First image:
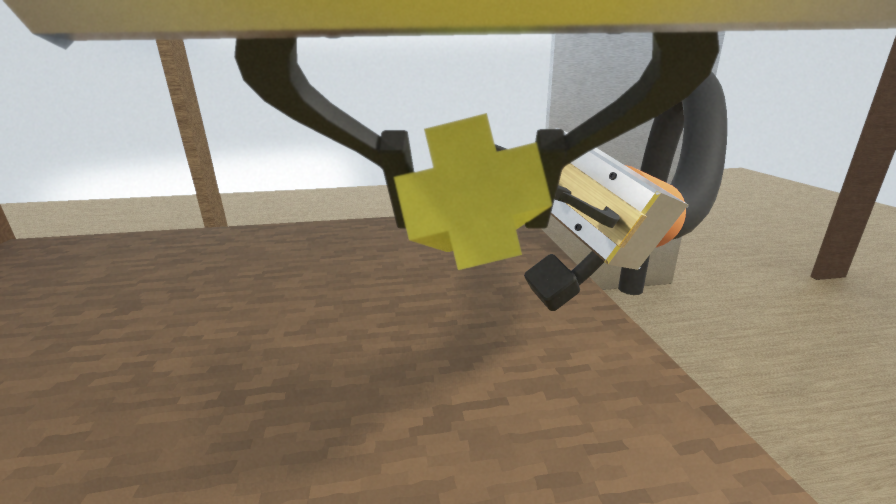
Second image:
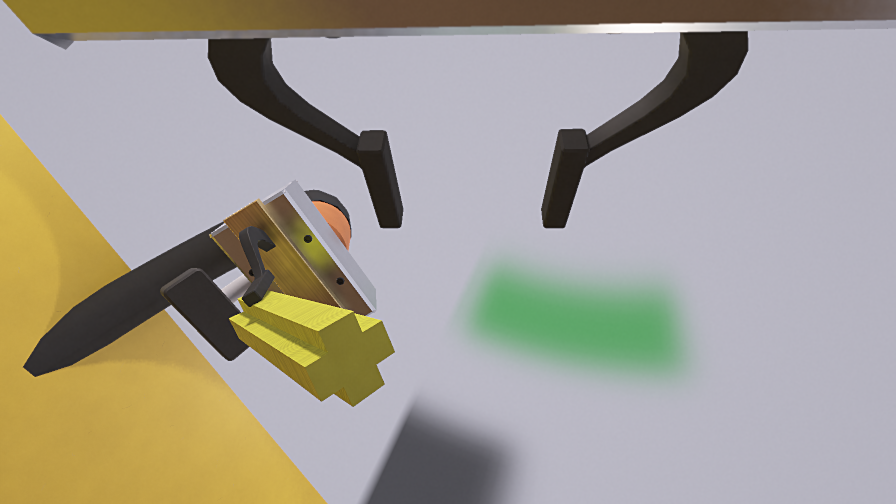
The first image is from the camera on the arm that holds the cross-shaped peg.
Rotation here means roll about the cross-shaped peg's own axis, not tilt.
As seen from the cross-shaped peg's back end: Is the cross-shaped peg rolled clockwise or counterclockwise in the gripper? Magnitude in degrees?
13.8° counterclockwise
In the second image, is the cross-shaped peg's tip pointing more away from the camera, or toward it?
Toward
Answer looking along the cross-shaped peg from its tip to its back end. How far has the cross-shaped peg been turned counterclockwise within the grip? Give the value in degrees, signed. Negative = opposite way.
-13.8
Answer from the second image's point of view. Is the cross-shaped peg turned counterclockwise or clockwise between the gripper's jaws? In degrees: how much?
13.8° clockwise
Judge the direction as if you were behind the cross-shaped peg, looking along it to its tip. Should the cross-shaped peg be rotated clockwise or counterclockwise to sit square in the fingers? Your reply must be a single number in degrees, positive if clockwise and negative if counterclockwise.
13.8
